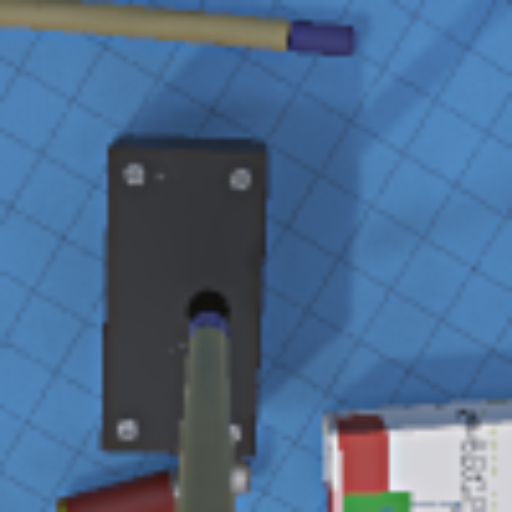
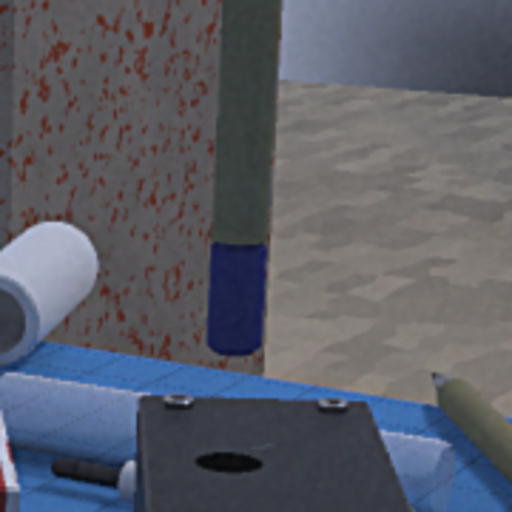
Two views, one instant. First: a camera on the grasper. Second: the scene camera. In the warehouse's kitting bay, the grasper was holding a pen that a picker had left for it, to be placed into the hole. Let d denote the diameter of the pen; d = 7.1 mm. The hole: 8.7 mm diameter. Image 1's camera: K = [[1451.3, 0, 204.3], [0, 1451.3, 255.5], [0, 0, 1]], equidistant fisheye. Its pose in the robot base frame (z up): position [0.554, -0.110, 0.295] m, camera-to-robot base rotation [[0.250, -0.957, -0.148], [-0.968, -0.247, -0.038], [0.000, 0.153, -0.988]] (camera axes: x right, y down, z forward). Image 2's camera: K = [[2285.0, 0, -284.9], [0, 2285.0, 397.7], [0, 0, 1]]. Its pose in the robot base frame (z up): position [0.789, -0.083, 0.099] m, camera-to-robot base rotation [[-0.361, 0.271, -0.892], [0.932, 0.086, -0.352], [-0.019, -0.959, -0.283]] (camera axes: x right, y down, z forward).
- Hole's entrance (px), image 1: [208, 310]
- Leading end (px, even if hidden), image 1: [208, 328]
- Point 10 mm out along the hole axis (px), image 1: [208, 320]
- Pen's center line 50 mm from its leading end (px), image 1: [207, 391]
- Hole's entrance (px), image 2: [228, 462]
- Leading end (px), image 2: [233, 351]
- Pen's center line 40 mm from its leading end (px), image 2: [249, 41]
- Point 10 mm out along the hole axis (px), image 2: [232, 389]
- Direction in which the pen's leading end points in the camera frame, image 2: [0.01, 0.96, 0.28]
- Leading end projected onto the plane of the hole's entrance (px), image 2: [228, 461]
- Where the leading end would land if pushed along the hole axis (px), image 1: [208, 313]
